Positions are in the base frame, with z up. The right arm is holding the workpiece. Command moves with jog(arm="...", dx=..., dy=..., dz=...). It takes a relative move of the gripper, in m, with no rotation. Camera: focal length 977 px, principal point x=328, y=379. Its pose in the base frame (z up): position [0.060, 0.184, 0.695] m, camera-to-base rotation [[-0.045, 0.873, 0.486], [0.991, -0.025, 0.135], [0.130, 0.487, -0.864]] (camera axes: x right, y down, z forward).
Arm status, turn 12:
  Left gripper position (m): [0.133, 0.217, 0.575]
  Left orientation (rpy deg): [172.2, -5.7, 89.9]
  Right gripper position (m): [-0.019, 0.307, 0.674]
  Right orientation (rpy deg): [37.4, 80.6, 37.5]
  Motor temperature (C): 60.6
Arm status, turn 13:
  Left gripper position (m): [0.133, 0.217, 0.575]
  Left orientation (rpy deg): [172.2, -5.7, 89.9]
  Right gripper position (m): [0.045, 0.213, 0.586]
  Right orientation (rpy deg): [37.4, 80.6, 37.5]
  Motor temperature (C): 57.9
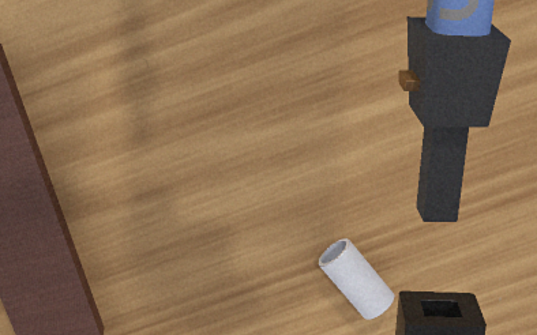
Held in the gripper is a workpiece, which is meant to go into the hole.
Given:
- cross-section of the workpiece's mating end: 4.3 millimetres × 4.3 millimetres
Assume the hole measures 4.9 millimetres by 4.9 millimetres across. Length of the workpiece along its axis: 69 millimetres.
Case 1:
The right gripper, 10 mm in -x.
jog(arm="right", dx=-0.010, dy=0.000, dz=0.000)

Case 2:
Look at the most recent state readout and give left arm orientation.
[172.2, -5.7, 89.9]
